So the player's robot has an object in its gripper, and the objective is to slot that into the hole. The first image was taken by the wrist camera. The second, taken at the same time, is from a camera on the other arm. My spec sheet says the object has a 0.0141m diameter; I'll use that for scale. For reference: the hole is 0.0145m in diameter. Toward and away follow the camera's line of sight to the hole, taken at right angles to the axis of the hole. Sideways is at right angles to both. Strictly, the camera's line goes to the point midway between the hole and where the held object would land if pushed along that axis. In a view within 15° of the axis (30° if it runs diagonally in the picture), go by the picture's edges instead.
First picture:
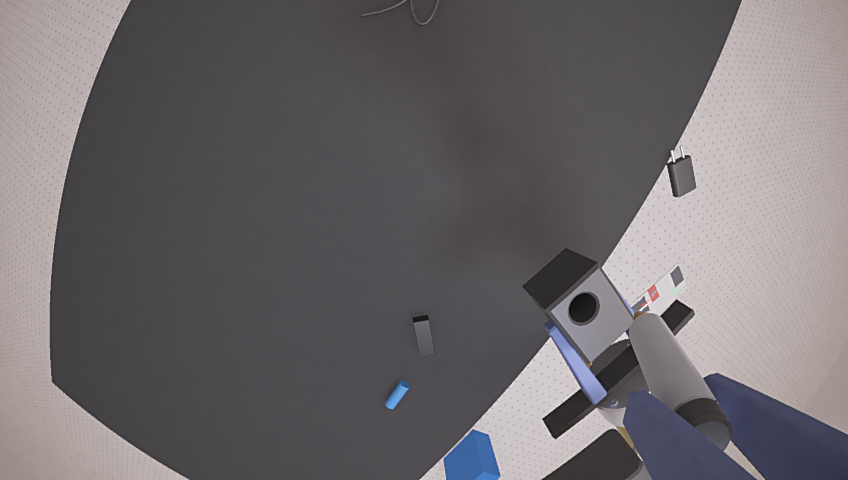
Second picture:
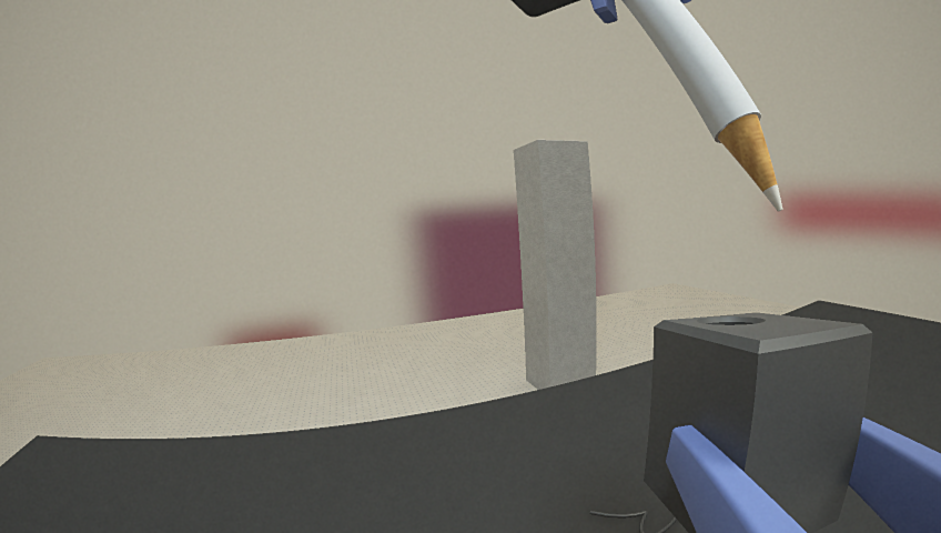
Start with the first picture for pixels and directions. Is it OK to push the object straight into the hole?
Not yet. Swing the object's rear end 11° toward the top of the picture and 18° to the far side, pivoting on its leading end. Move the object 11.8 mm toward the bottom of the picture and 7.9 mm to the near side. Then slide it straight in.

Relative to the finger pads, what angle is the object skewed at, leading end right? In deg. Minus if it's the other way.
21

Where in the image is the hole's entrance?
(583, 308)

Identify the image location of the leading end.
(636, 311)

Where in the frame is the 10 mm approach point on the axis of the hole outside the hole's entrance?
(593, 315)

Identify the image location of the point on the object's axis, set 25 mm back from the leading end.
(648, 334)

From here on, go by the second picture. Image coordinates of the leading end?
(780, 210)

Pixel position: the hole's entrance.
(730, 320)

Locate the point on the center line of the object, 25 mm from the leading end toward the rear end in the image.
(732, 119)

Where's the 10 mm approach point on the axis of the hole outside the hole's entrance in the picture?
(730, 275)

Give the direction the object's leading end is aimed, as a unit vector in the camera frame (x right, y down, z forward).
[0.29, 0.92, -0.26]

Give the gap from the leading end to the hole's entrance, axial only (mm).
24.6

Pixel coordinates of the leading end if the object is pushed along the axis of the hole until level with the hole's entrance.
(783, 317)

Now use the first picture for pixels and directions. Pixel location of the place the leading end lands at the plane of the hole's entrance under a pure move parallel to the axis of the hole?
(609, 295)
